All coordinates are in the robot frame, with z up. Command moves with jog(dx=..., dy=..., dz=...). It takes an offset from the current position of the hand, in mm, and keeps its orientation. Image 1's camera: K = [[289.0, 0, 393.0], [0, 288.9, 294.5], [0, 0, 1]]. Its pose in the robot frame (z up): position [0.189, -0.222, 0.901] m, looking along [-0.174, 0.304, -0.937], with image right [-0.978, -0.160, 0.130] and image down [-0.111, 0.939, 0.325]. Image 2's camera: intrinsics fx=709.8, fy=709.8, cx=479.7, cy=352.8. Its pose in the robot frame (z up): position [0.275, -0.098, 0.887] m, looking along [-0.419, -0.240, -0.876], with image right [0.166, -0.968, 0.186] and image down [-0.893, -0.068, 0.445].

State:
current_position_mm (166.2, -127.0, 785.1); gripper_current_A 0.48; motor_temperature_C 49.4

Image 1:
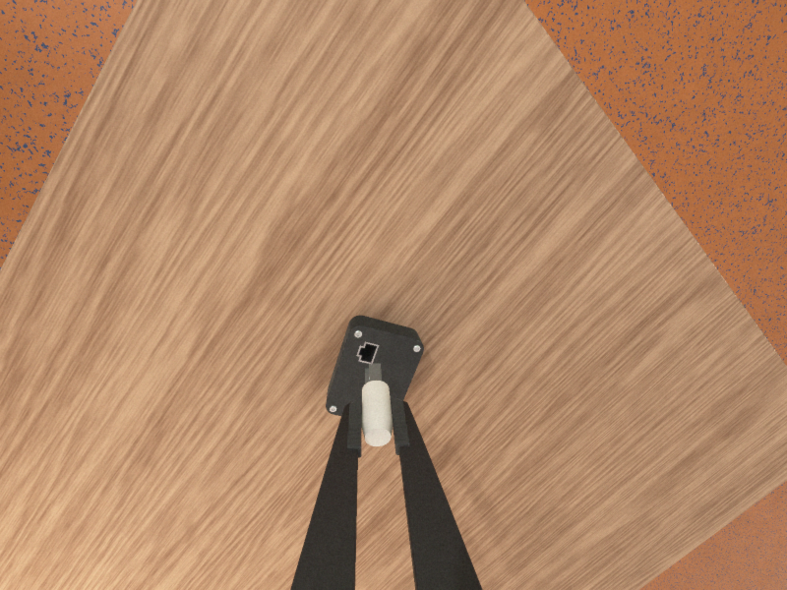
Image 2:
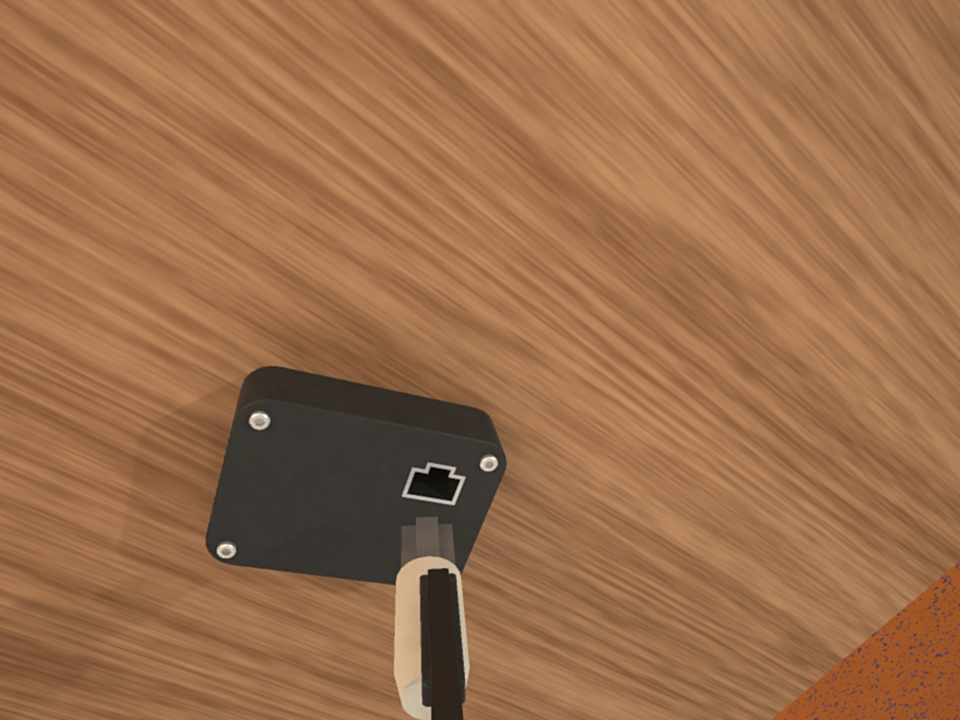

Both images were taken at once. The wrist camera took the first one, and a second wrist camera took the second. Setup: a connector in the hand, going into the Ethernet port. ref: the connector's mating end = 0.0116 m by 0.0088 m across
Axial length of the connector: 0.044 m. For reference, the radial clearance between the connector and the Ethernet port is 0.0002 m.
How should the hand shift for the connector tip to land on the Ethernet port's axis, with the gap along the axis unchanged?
jog(dx=3.2, dy=-3.1, dz=0.0)
